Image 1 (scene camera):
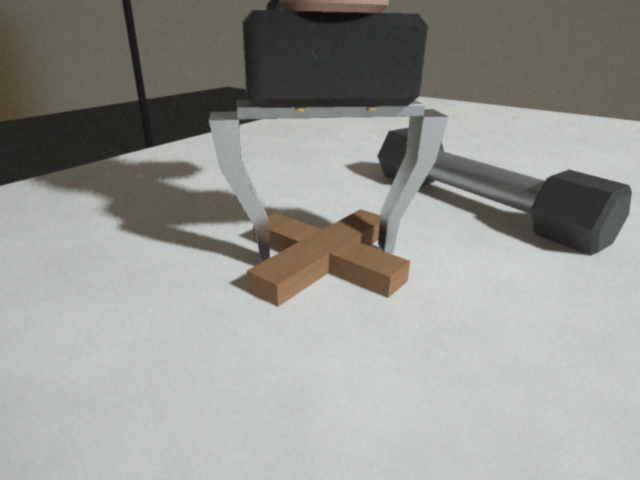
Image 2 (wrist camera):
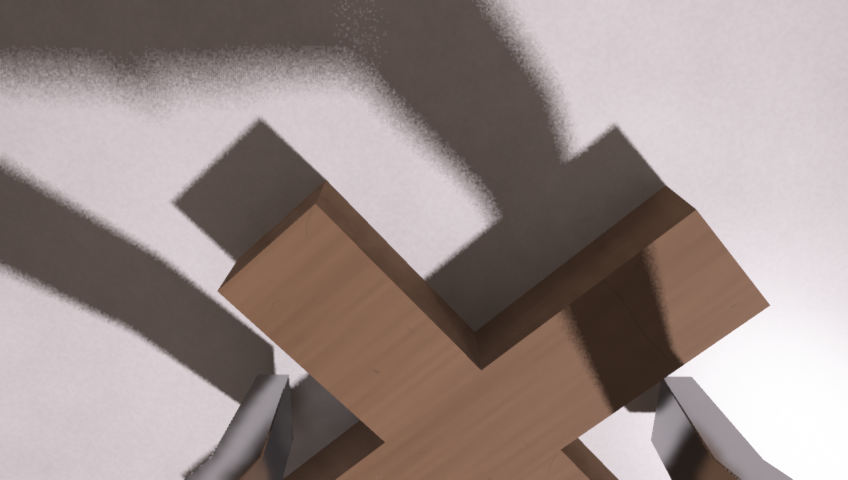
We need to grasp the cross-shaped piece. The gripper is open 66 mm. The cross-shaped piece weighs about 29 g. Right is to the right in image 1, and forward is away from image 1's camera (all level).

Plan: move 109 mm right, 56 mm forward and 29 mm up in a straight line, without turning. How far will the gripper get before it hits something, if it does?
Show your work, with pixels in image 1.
Path of the gripper's tip: (326, 252) to (489, 176)
Height above the table: 4 mm to 33 mm
After 9 mm, a finger hits the cross-shaped piece at (282, 244).
Answer: About 9 mm
